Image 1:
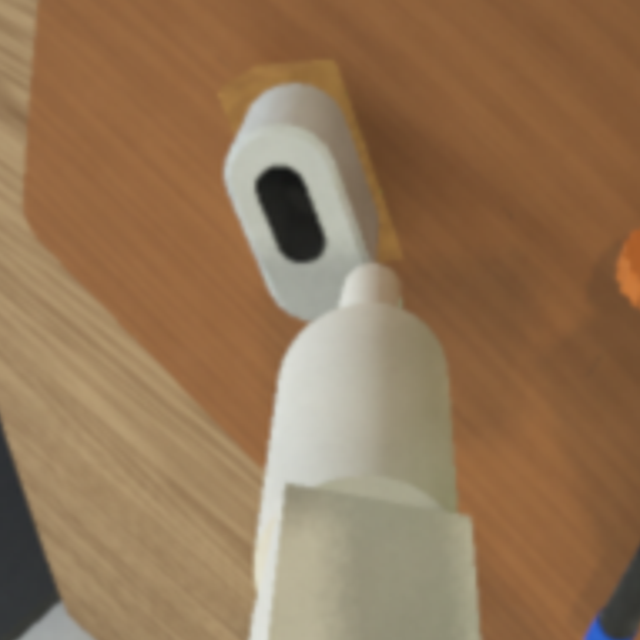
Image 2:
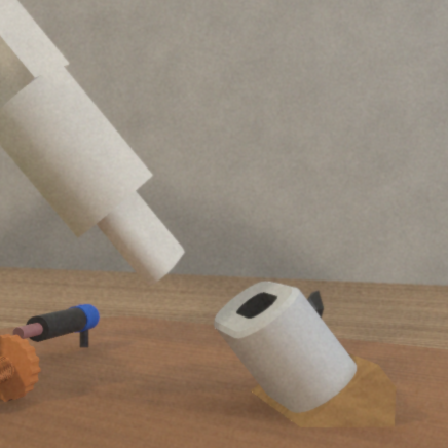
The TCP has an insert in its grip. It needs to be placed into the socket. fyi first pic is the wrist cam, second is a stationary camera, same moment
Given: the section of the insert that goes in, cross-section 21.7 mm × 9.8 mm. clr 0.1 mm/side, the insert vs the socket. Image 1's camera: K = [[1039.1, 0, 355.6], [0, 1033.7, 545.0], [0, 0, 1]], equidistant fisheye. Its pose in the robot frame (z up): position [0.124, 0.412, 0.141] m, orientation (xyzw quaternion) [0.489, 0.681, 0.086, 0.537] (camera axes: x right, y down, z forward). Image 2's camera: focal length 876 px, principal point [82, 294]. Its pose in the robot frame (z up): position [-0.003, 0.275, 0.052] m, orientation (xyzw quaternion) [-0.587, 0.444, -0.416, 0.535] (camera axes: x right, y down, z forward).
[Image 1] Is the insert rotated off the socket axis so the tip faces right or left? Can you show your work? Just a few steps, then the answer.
Tip at [365, 312]
50 mm back along its center line: [358, 499]
If it were straight, that would be at [345, 490]
The difference has a component of 15.1 px right
At about 7.06 px/mm, that's 15.1 / 7.06 = 2.1 mm
Its back end leans asin(2.1 / 50) = 2° that way, so its tip points left
Answer: Left
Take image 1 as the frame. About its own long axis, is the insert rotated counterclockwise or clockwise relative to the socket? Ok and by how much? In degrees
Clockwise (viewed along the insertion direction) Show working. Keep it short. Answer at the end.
Across its tip, its midline runs from [339, 307] to [390, 317]
Matched to the socket, that would run from [340, 318] to [390, 306]
So it's rolled about 31° clockwise
Answer: 31° clockwise
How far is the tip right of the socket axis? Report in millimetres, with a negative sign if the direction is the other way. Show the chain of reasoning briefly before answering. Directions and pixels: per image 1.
Tip at [365, 312], socket at [290, 215]
Gap along the axis ≈ 21.7 mm
Pushed straight in, it lands at [371, 258]
Its miss has a component of 87.1 px right
Scale that way ≈ 5.14 px/mm
Offset = 87.1 / 5.14 = 16.9 mm
Answer: 16.9
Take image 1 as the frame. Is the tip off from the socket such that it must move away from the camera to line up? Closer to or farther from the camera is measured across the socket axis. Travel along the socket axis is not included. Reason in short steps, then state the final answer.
Image 1: tip at [365, 312], socket at [290, 215]
Image 2: tip at [167, 268], socket at [256, 305]
Let g be the gap along the axis, d the offset away from image 1's camera, and s the offset to the right in image 1
s ≈ 16.9 mm
In image 1 it looks 13.4 mm out along the axis: 0.43 g + 0.9 d - 0.09 s = 13.4
In image 2 it looks 23.8 mm out along the axis: 0.97 g + 0.23 d + 0.08 s = 23.8
Solving: g = 21.7 mm, d = 6.2 mm
Answer: No
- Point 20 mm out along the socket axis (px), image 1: [277, 261]
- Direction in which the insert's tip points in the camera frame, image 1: [0.02, -0.71, 0.71]
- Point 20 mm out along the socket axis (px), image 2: [213, 248]
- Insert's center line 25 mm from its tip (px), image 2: [112, 202]
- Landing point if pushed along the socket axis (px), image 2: [211, 326]
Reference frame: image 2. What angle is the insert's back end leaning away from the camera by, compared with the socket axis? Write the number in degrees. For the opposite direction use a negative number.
2
